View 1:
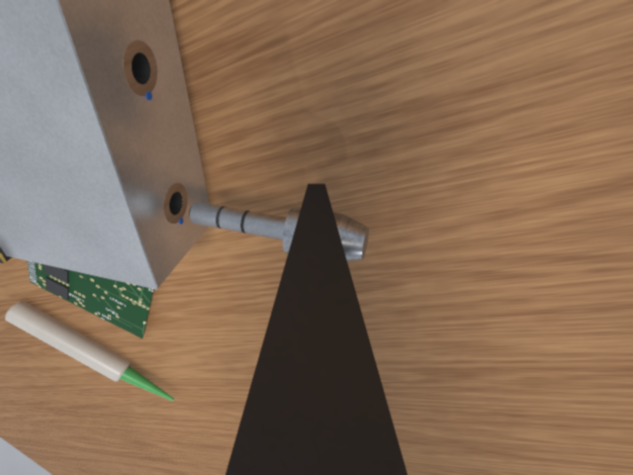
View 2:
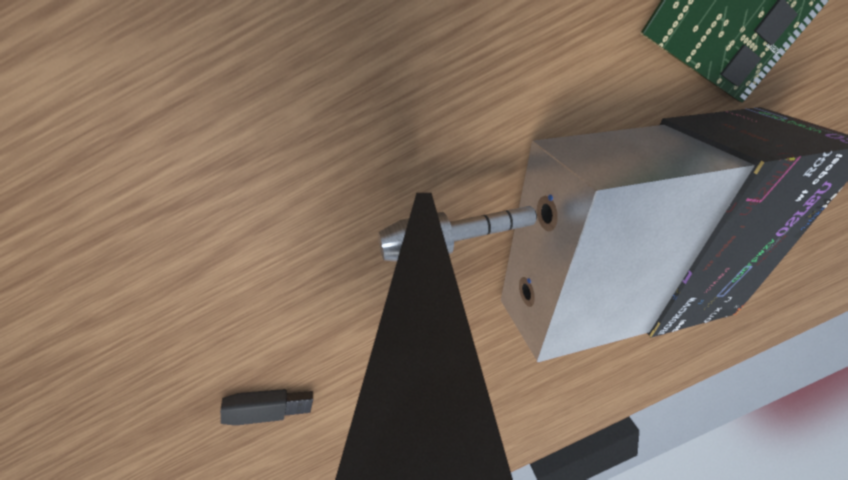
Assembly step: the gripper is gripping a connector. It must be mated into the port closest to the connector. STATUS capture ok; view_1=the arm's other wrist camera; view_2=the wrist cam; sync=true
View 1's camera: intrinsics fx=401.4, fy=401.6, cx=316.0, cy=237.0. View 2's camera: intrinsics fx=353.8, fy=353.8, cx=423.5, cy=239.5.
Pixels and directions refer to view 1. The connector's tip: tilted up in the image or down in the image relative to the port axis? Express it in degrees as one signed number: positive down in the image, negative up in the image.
0
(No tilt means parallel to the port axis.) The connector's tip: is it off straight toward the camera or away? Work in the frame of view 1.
Away, by 2°.
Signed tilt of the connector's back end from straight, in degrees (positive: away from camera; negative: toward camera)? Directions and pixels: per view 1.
-2°
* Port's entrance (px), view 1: [176, 203]
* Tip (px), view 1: [193, 212]
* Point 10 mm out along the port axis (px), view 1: [207, 208]
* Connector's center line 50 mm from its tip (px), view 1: [364, 243]
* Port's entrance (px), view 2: [546, 213]
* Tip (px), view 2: [533, 214]
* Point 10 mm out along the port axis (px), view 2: [519, 218]
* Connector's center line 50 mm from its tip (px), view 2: [381, 246]
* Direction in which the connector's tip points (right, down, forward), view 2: [0.95, -0.20, 0.23]
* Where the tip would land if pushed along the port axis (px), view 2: [549, 212]
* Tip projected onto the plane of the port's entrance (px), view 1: [175, 209]
